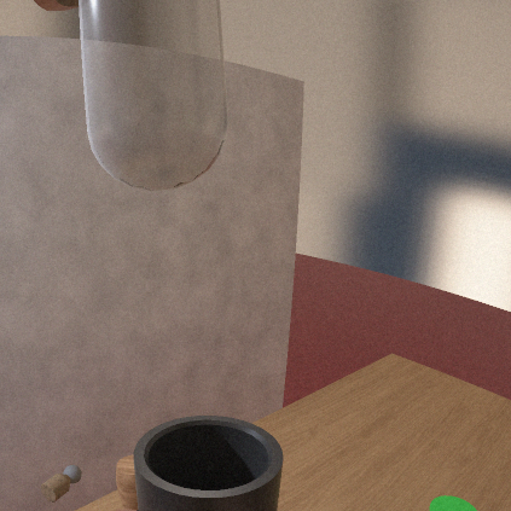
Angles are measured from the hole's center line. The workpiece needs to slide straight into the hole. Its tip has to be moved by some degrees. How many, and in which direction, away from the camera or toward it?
1.9 degrees, away from the camera.

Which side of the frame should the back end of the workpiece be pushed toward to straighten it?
Right

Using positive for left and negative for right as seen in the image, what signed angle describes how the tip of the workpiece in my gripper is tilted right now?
-4.1°

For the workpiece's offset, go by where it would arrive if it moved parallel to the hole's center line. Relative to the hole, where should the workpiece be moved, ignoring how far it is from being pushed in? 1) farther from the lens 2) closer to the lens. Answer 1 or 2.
2

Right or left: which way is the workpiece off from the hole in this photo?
It's off to the left.
